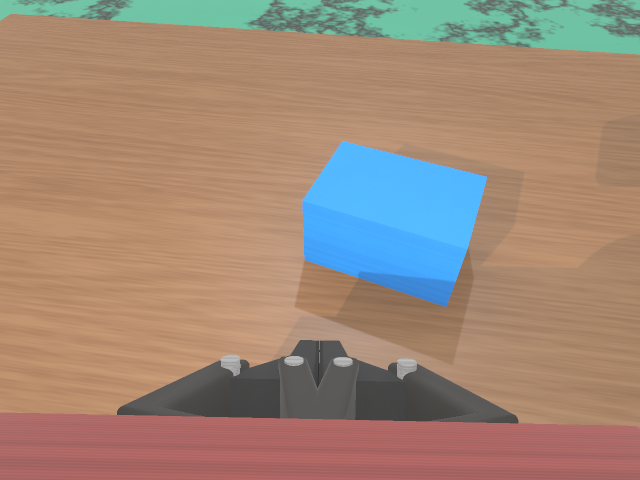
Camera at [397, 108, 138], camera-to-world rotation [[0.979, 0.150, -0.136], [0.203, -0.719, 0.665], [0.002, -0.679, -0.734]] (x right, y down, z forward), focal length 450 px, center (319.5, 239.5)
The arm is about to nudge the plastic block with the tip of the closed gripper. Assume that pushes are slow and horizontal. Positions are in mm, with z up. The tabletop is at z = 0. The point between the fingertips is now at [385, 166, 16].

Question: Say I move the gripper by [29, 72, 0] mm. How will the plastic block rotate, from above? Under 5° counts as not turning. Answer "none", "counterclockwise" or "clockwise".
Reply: counterclockwise
